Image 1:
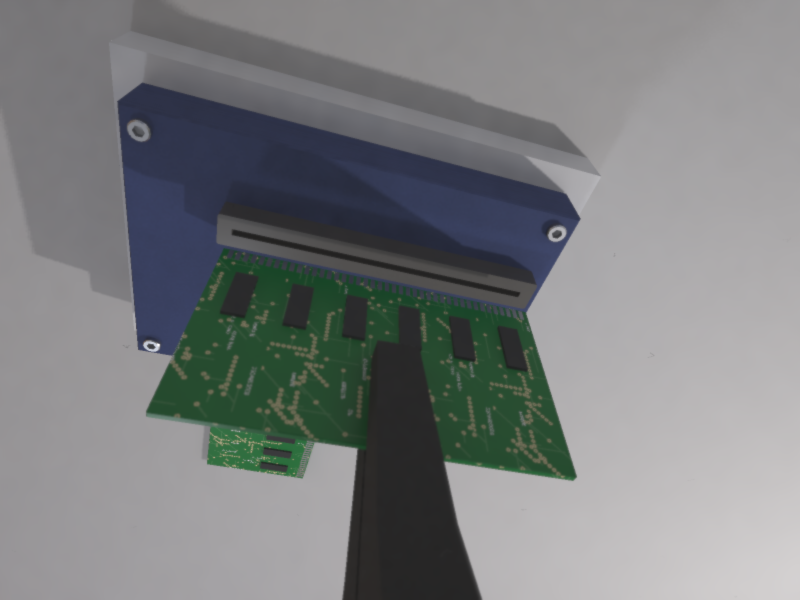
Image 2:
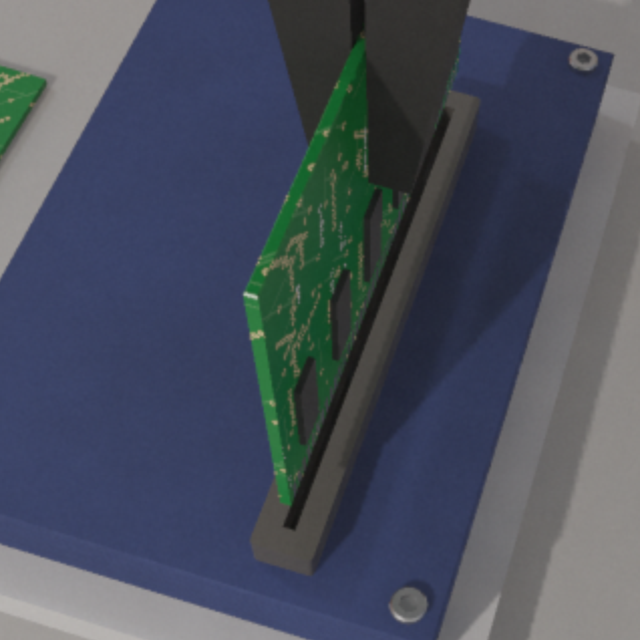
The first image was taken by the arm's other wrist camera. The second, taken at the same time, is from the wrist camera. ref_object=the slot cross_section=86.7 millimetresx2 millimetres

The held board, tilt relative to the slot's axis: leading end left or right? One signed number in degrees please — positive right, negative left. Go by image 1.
0

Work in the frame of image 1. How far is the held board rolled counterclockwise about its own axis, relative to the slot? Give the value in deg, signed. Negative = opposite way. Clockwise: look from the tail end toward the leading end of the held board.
0
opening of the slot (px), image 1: [383, 265]
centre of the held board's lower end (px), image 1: [382, 283]
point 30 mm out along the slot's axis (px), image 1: [381, 336]
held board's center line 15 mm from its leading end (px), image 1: [381, 319]
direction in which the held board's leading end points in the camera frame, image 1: [-0.01, -0.64, 0.77]
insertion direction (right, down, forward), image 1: [-0.01, -0.63, 0.77]
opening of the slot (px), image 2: [377, 297]
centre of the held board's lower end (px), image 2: [377, 266]
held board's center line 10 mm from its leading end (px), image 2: [378, 227]
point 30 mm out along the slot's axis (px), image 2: [380, 178]
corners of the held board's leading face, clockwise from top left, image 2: [445, 79], [454, 81], [295, 493], [285, 490]
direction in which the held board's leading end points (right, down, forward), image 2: [-0.05, 0.41, 0.91]
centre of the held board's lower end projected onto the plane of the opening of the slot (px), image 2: [376, 297]
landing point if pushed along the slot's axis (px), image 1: [383, 265]
